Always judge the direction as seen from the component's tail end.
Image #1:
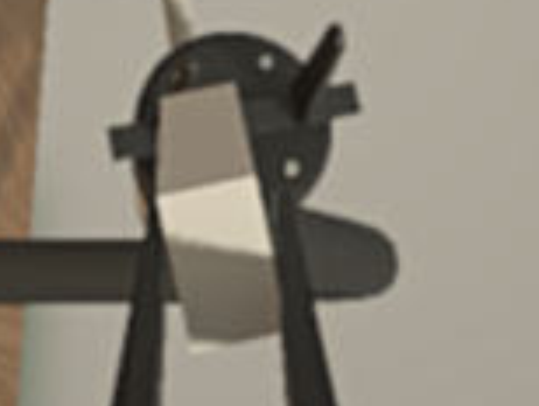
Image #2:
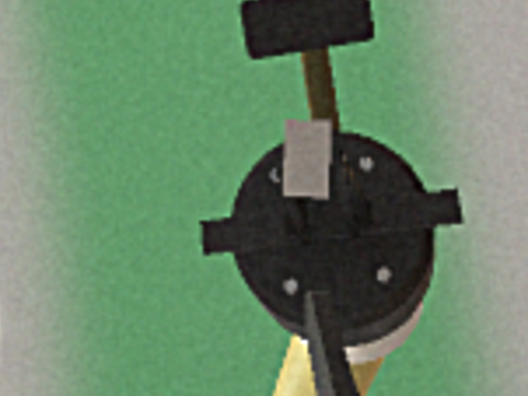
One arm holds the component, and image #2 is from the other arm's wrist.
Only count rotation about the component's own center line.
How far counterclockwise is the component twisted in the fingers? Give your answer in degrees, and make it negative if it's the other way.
11

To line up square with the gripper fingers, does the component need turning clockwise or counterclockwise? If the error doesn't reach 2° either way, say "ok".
Clockwise
